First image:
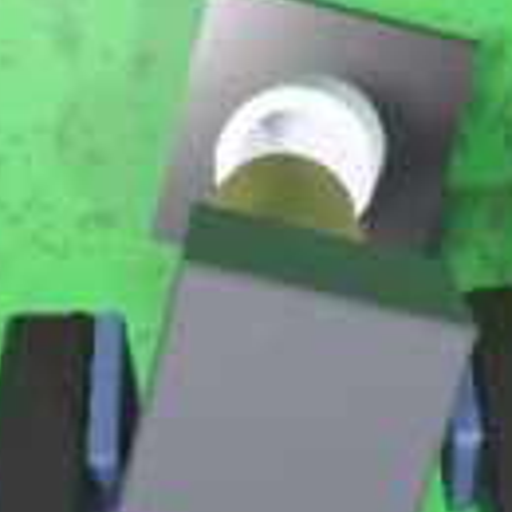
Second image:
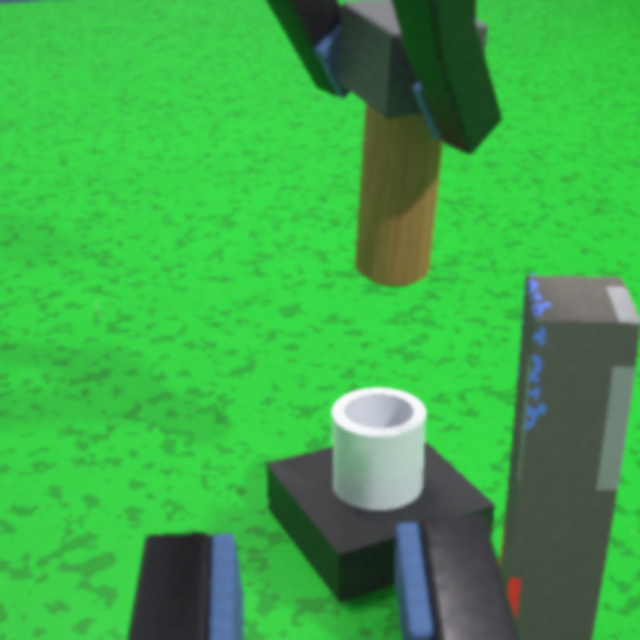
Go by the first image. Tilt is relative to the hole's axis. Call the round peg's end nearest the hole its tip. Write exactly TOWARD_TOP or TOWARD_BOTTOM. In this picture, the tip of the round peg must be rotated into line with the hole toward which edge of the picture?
TOWARD_BOTTOM
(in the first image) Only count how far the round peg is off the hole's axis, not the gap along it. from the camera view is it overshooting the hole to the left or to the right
to the right
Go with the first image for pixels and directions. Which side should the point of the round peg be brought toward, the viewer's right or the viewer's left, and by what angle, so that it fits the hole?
The viewer's right, 8.2°
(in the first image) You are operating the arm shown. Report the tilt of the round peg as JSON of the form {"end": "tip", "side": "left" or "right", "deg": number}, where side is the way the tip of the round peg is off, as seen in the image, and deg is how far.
{"end": "tip", "side": "left", "deg": 8.2}
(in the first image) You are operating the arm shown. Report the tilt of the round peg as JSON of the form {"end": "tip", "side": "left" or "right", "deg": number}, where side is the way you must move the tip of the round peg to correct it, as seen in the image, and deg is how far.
{"end": "tip", "side": "right", "deg": 8.2}
